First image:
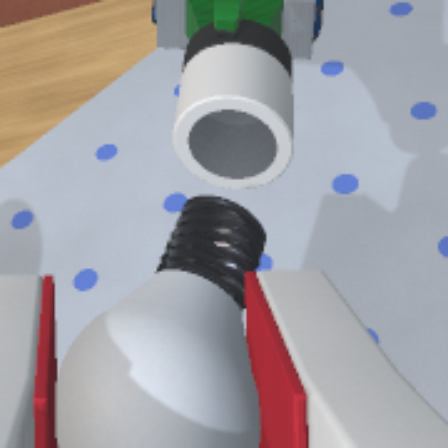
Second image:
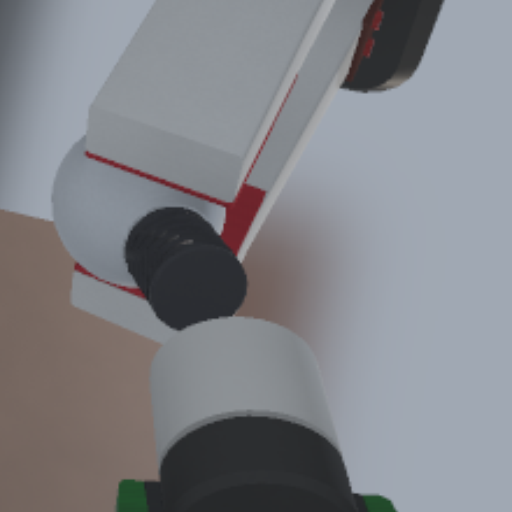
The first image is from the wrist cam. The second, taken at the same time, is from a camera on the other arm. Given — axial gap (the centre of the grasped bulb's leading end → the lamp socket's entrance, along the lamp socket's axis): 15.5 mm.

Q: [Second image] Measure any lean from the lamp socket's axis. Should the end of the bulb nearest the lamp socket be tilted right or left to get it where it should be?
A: left

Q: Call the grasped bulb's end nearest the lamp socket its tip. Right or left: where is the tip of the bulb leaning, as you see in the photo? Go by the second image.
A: right

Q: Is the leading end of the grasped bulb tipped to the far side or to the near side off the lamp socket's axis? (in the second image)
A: Near side

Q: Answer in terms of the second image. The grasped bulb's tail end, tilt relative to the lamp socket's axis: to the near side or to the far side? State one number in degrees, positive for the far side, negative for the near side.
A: 11
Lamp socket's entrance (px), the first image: (232, 144)
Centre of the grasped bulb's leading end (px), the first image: (224, 222)
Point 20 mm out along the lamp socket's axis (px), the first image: (226, 234)
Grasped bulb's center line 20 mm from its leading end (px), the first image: (182, 338)
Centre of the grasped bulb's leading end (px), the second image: (199, 291)
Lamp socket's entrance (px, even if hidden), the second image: (232, 374)
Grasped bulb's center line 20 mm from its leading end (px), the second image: (156, 229)
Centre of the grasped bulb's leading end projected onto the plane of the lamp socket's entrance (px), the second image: (213, 375)
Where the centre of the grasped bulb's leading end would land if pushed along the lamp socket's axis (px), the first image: (229, 154)

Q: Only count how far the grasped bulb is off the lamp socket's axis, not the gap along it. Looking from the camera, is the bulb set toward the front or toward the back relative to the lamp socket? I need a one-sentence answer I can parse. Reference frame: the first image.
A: It is set toward the back.

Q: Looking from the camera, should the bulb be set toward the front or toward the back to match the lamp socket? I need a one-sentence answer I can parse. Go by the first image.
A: It should be set toward the front.

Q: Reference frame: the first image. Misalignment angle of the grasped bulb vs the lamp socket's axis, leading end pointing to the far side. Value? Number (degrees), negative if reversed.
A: -12

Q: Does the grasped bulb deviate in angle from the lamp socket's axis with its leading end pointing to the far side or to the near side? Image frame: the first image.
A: Near side
